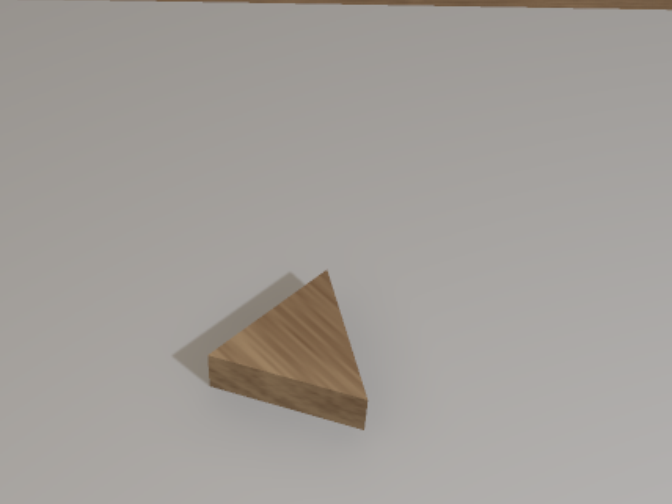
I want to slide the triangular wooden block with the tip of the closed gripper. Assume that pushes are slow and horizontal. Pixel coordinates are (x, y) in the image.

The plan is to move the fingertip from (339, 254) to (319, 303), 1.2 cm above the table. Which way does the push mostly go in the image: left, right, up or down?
down

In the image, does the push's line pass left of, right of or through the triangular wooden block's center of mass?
Through it

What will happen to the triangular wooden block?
It slides along with almost no turn.
